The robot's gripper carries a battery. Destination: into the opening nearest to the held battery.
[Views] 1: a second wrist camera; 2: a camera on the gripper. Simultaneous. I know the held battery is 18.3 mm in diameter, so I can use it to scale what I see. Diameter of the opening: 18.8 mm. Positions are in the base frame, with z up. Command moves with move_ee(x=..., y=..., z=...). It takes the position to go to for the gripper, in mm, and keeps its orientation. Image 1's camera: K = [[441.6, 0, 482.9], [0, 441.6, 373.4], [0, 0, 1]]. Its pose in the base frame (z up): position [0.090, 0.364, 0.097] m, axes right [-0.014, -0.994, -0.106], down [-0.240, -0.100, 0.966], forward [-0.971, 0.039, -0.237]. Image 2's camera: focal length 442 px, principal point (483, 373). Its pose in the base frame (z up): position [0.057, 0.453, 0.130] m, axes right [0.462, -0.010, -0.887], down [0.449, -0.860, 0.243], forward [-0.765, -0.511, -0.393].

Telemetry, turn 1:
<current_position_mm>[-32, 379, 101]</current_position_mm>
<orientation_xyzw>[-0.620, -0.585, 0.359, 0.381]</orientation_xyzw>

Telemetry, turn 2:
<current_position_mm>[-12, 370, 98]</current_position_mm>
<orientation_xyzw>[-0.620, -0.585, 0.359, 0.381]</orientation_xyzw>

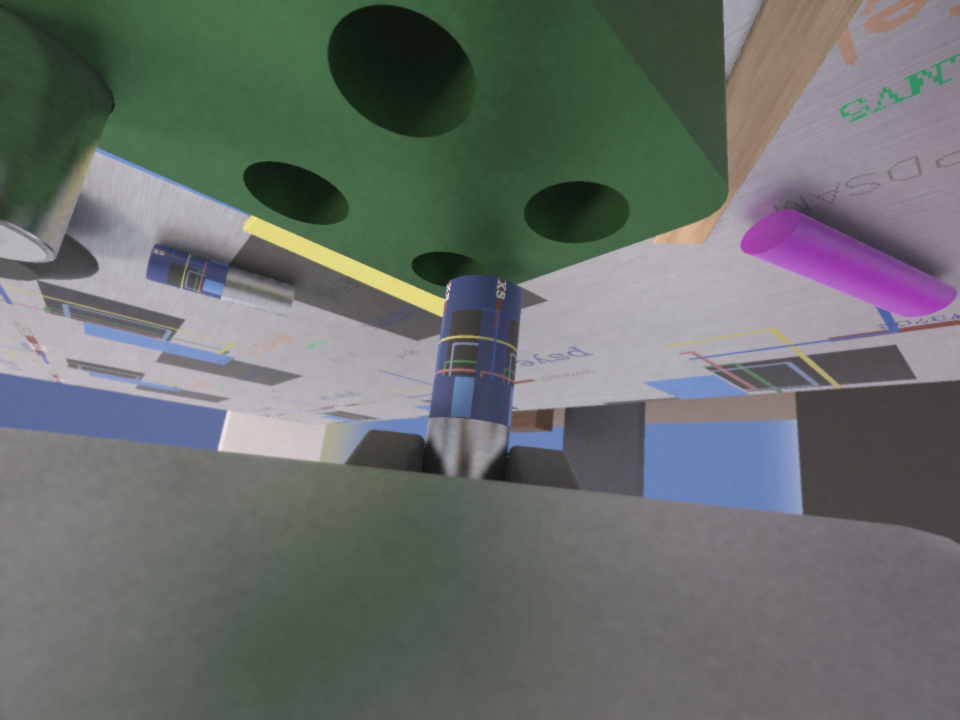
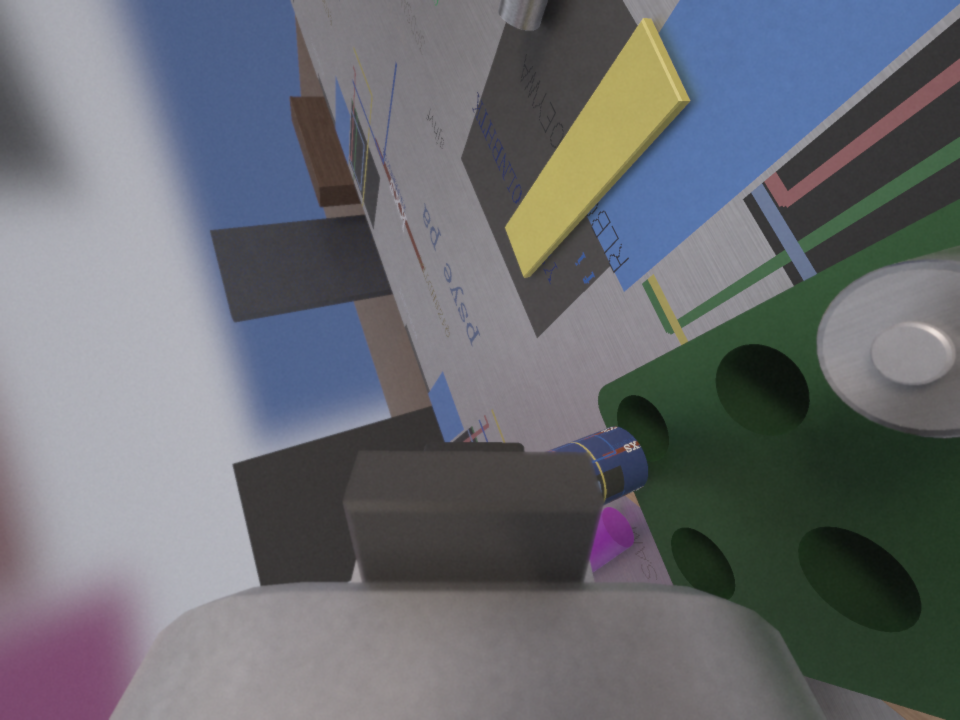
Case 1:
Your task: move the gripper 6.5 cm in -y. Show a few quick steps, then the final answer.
Now at [-12, 370, 98]
Move by [0, -65, 0]
x: -12 + 0 = -12
y: 370 - 65 = 305
z: 98 + 0 = 98
So: move_ee(x=-12, y=305, z=98)
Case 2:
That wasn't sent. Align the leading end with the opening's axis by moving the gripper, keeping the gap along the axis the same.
move_ee(x=-12, y=379, z=98)
